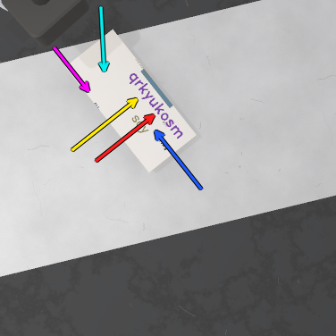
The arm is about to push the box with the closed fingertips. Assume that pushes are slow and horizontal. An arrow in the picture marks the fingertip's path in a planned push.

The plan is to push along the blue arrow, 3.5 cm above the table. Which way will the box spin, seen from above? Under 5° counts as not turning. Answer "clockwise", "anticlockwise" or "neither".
neither
